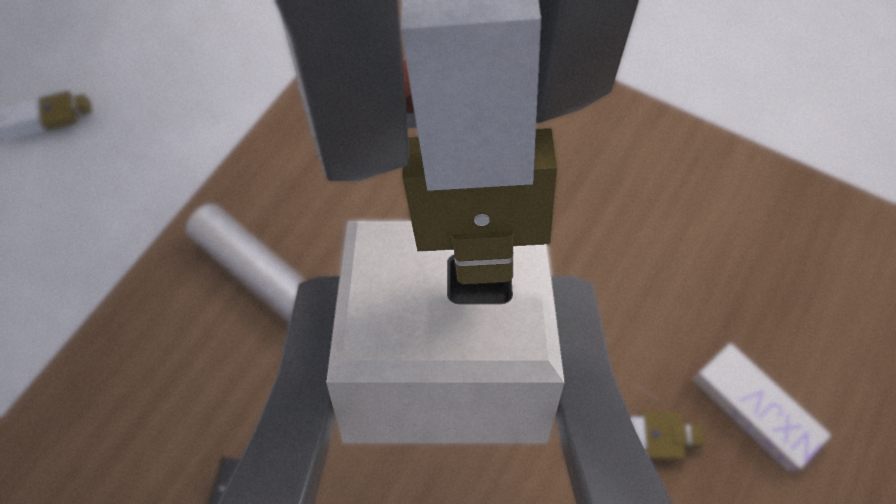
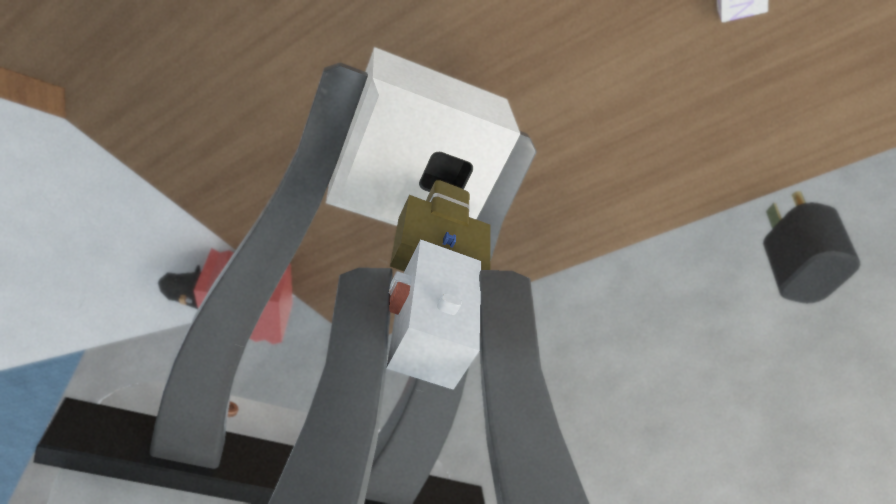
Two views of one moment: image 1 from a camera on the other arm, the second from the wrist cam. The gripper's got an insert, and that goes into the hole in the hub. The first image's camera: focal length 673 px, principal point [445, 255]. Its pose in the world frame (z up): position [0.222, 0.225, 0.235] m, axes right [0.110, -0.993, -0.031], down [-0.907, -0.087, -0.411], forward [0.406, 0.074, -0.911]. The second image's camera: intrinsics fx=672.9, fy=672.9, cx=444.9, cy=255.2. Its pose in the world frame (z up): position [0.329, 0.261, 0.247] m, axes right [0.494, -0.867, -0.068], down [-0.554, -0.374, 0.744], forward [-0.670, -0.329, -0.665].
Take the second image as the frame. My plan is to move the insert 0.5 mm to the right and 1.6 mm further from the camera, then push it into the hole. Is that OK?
Not yet. That move goes the wrong way. Swing the insert's tail end 7.5° to the right and 3.8° nearer to the camera, pivoting on its tip. Move the insert 0.5 mm to the right and 1.6 mm nearer to the camera. Then guide it straight in.
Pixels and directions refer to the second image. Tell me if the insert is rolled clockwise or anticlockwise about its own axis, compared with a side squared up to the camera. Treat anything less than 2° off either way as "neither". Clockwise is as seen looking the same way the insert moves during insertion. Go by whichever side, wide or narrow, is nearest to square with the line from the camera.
Clockwise
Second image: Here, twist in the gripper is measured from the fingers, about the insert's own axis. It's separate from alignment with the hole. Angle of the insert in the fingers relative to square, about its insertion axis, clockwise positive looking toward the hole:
+21.2°
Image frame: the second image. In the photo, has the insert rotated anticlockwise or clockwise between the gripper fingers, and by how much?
It has rotated 21.2° clockwise between the fingers.
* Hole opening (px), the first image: [479, 278]
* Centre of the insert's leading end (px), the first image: [484, 260]
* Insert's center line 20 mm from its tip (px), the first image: [477, 148]
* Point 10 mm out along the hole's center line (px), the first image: [482, 225]
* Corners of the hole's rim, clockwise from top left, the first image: [449, 255], [506, 255], [510, 301], [449, 301]
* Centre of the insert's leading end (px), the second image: [446, 199]
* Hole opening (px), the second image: [446, 176]
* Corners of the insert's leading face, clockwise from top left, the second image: [436, 178], [471, 191], [456, 219], [422, 206]
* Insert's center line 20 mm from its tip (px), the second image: [439, 272]
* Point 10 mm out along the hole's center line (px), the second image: [450, 203]
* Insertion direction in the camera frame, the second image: [-0.07, -0.56, 0.82]
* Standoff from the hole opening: 5.6 mm
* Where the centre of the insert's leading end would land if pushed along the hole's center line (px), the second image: [444, 184]
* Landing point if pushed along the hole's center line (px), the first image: [482, 288]
